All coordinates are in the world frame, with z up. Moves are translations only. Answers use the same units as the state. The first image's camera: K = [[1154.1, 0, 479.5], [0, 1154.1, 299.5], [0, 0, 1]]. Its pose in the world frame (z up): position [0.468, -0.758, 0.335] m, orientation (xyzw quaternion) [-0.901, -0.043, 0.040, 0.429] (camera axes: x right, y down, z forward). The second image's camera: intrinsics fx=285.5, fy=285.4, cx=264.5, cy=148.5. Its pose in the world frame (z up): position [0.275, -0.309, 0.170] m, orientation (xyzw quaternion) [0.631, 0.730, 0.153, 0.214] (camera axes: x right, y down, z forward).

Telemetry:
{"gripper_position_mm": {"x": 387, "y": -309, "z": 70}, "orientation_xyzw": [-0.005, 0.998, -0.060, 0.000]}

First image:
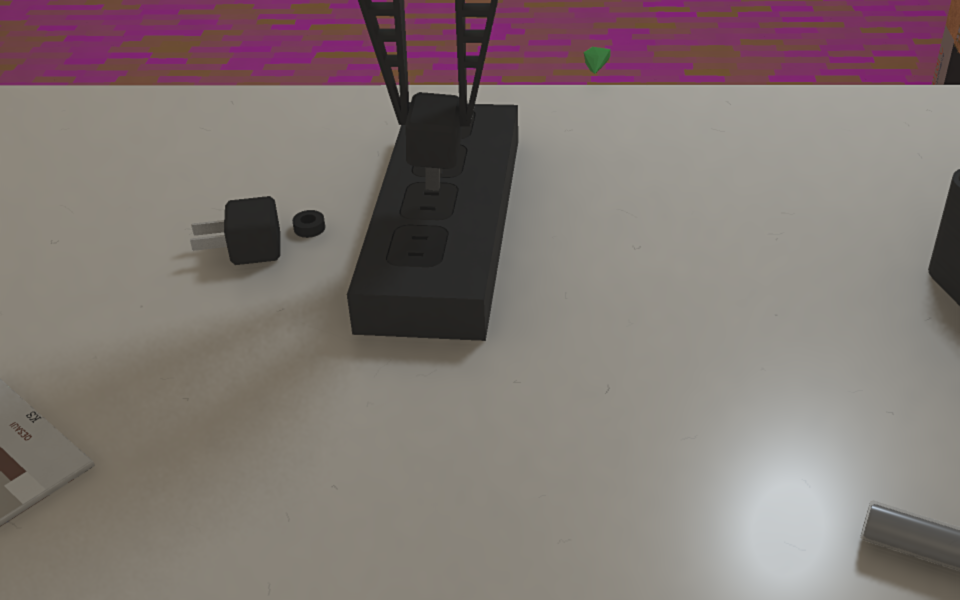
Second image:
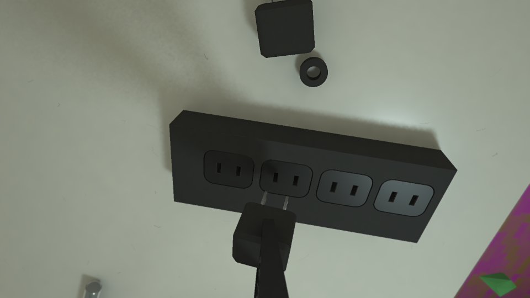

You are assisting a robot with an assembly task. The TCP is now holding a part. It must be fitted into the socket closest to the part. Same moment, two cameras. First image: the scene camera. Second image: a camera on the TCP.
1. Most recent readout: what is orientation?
[-0.005, 0.998, -0.060, 0.000]
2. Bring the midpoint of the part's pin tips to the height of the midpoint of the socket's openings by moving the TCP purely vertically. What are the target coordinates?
{"x": 387, "y": -309, "z": 56}
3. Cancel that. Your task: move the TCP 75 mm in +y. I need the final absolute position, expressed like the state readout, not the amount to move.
{"x": 387, "y": -234, "z": 70}
